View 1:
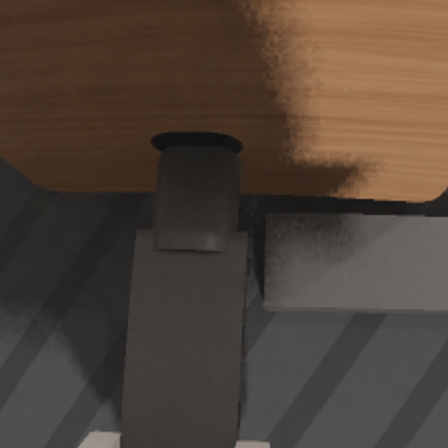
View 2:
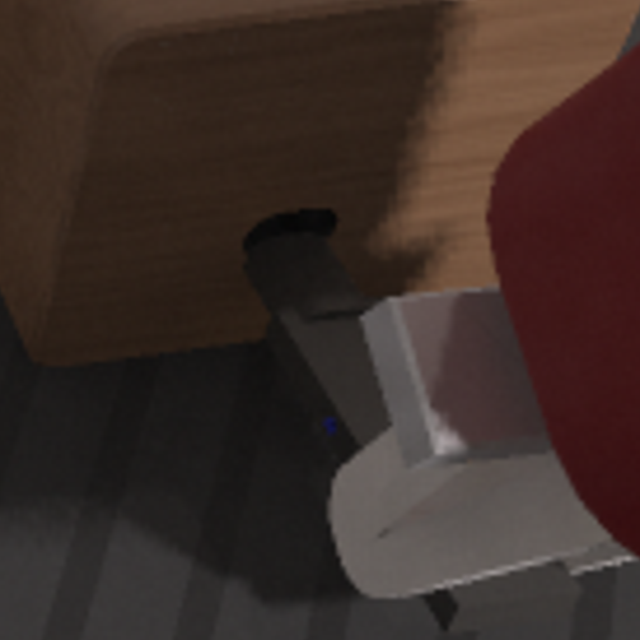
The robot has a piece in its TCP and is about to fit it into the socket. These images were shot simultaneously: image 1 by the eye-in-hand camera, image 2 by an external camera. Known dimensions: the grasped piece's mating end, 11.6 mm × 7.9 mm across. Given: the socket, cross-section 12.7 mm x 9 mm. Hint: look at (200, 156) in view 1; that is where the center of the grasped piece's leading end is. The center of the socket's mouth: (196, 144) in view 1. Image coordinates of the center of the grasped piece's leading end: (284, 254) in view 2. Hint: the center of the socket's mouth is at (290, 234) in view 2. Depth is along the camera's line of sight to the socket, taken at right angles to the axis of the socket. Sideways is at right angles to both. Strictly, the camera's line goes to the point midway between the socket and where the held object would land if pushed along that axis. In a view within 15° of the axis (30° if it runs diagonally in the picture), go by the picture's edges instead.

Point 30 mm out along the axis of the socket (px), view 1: (178, 369)
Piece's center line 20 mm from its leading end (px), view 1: (189, 297)
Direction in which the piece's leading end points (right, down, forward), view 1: [0.05, -0.99, 0.14]
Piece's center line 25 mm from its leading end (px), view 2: (371, 391)
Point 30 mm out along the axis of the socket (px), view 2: (392, 406)
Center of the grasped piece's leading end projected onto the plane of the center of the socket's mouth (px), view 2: (283, 253)
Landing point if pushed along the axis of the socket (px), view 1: (200, 154)
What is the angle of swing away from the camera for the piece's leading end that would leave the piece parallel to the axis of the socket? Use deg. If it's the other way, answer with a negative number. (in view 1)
-3
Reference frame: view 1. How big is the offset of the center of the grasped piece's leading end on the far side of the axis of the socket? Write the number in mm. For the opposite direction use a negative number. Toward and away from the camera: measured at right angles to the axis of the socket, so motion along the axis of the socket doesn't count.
3.6
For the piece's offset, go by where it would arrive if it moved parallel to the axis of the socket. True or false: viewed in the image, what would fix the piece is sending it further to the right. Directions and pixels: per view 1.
False
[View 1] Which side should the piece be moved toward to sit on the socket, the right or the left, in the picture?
left
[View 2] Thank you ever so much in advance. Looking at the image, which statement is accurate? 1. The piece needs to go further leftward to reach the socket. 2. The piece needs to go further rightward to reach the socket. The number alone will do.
2
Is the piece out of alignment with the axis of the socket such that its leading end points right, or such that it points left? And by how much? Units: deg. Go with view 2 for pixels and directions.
2 degrees left
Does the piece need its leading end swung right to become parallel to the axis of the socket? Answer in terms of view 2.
Yes
